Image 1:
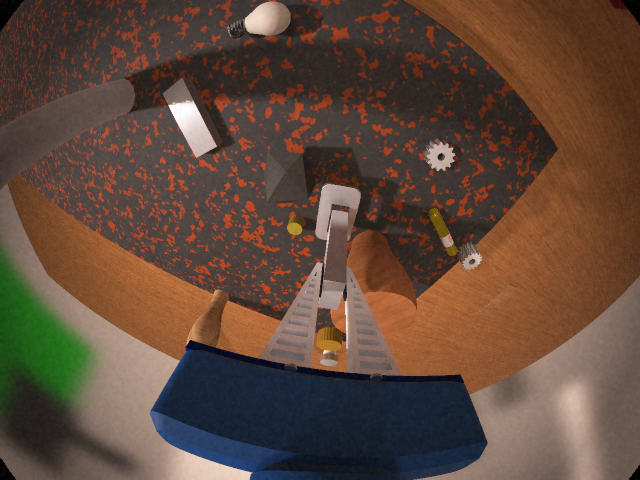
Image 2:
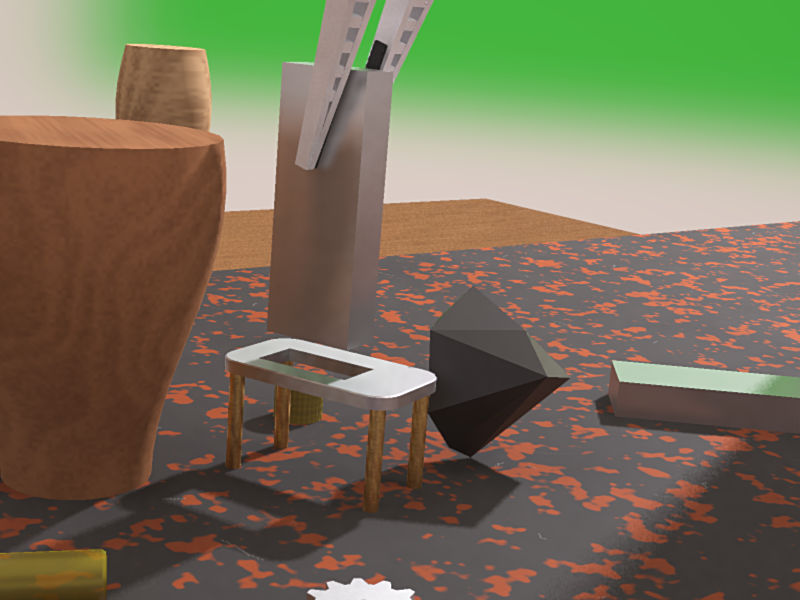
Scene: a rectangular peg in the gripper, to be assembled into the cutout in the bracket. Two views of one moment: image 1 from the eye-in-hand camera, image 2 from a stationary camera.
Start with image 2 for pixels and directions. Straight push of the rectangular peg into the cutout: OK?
Yes. It's lined up and straight, so slide it straight in.
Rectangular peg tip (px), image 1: (337,224)
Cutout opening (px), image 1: (337,219)
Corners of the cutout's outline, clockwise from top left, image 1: (331,203), (349,206), (343,234), (326,231)
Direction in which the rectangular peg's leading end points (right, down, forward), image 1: [0.10, -0.64, 0.76]
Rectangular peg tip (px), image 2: (319,336)
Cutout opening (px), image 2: (316,363)
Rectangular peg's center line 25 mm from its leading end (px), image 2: (324,260)
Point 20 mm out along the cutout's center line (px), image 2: (320,303)
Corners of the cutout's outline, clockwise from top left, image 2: (258,357), (289,348), (374,369), (344,380)
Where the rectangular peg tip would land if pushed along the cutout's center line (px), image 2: (317,363)
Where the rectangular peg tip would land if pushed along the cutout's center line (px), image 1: (337,219)

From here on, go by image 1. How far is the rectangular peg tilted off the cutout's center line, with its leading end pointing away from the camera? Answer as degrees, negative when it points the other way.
0
